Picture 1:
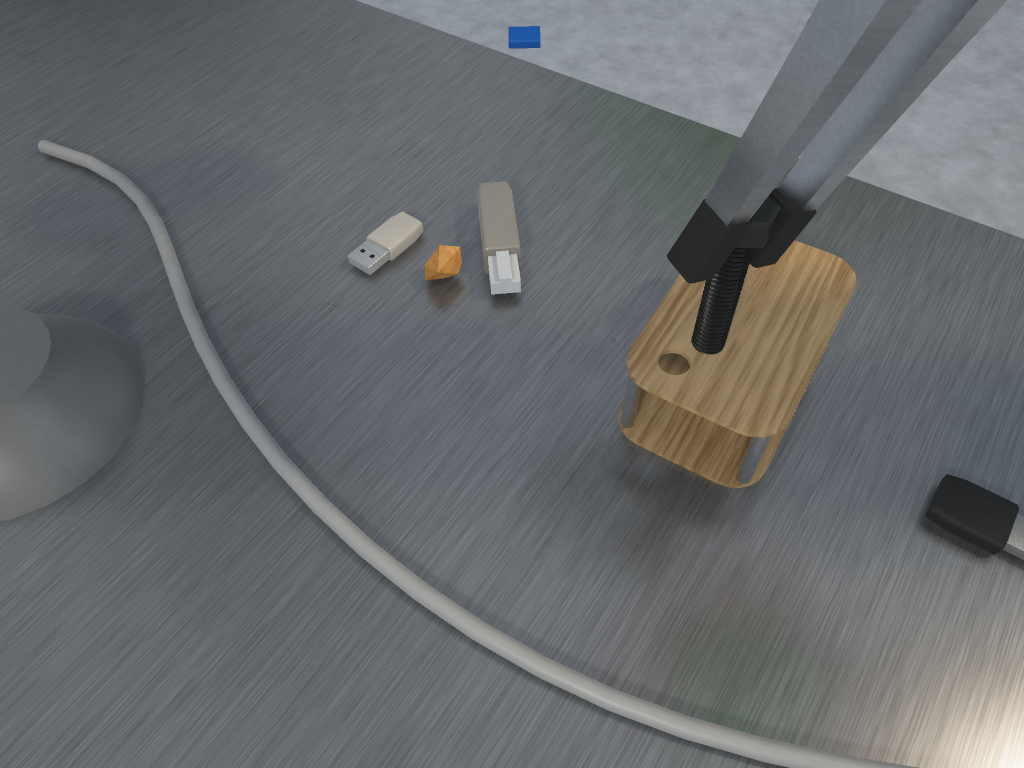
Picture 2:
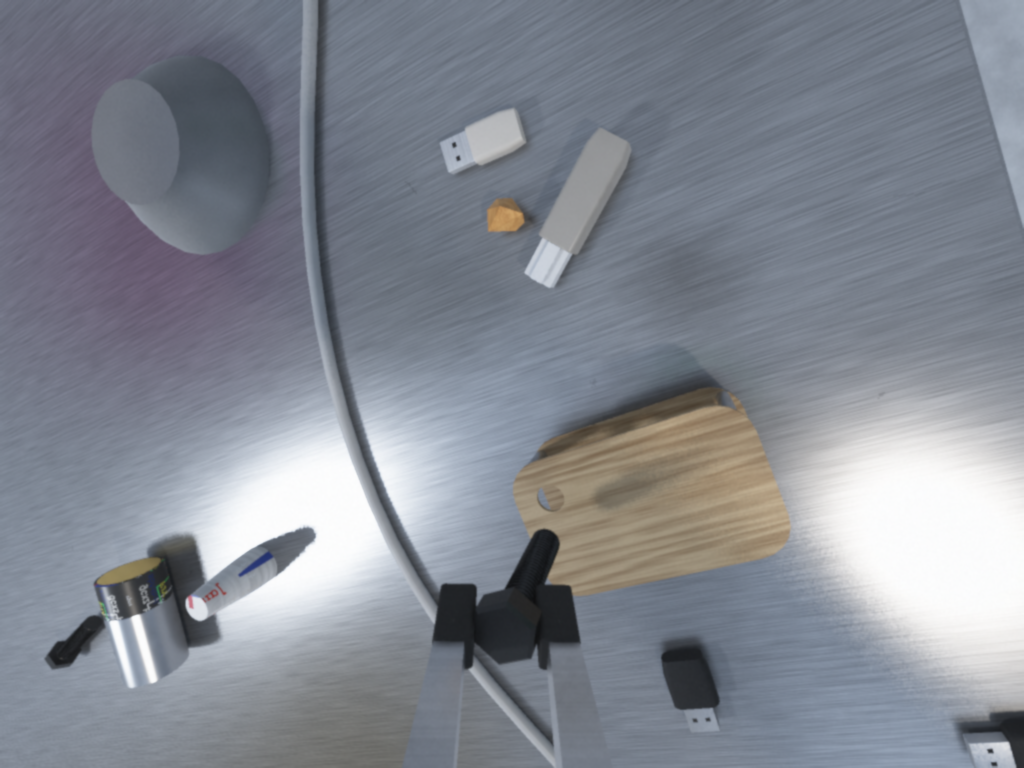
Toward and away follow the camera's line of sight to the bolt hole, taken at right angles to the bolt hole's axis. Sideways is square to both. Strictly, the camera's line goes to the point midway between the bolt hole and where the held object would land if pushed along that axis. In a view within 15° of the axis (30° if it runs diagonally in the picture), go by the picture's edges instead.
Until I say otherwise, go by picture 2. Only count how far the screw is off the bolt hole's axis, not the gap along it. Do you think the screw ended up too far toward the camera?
No
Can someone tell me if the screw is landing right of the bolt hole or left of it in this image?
It's landing right of it.
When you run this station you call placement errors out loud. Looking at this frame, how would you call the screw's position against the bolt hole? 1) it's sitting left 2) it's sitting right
2
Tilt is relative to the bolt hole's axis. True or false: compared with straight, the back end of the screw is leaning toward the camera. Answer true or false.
true
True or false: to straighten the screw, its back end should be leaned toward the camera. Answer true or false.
false
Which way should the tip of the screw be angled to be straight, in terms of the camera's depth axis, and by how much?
Toward the camera, 2°
